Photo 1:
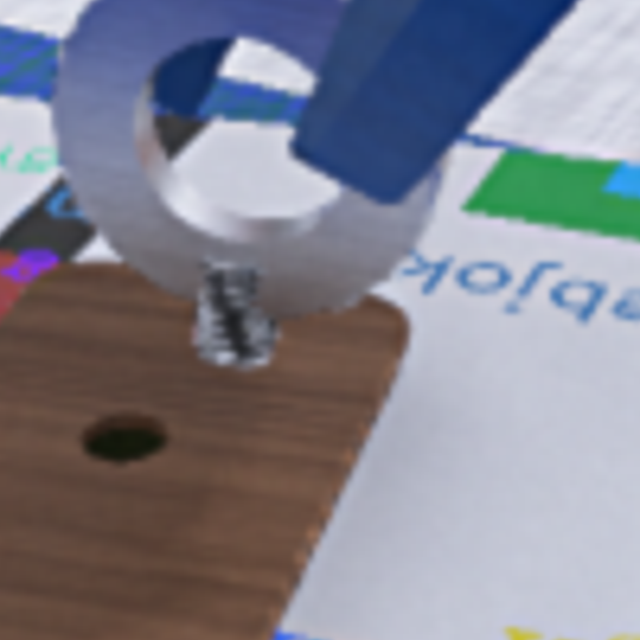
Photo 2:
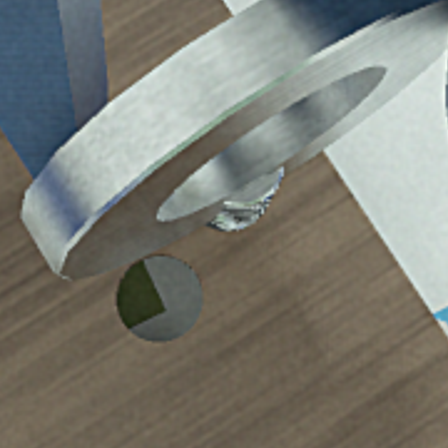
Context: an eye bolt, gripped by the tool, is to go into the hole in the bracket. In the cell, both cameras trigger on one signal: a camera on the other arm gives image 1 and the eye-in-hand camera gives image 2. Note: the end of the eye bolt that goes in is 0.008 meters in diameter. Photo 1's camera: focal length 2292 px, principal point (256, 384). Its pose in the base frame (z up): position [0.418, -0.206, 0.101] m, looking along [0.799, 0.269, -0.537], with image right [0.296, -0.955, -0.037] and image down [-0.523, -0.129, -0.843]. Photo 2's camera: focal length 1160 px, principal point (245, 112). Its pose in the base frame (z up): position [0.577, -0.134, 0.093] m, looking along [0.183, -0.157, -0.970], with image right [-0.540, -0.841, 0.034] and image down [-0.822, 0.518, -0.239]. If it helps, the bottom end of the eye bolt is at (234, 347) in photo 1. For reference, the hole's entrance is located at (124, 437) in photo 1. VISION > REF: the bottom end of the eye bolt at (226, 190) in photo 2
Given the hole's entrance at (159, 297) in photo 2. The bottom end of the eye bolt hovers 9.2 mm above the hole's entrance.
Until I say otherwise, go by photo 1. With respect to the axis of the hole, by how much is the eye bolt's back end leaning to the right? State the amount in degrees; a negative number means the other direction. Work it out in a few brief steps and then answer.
Bottom at (234, 347)
30 mm back along its center line: (252, 56)
If it were straight, that would be at (219, 53)
The difference has a component of 32.2 px to the right
At about 11.51 px/mm, that's 32.2 / 11.51 = 2.8 mm
Its back end leans asin(2.8 / 30) = 5° that way, so its bottom points to the left
=> 5
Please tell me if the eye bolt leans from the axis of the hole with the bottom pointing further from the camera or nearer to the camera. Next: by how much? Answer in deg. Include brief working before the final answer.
If it were straight, the eye bolt would be seen about 58° from end-on
It's seen about 57° from end-on
Its back end leans 58 - 57 = 1° nearer to the camera, so its bottom points further from the camera
=> Further, 1 deg
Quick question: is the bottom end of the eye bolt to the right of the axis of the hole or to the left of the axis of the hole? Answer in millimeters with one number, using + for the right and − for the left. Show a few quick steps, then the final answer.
Bottom at (234, 347), hole at (124, 437)
Gap along the axis ≈ 9.2 mm
Pushed straight in, it lands at (238, 428)
Its miss has a component of 114.1 px to the right
Scale that way ≈ 10.42 px/mm
Offset = 114.1 / 10.42 = 11.0 mm
=> 11.0
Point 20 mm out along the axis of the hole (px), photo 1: (109, 255)
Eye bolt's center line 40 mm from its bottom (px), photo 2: (289, 32)
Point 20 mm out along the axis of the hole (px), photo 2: (150, 277)
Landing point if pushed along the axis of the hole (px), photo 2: (224, 206)
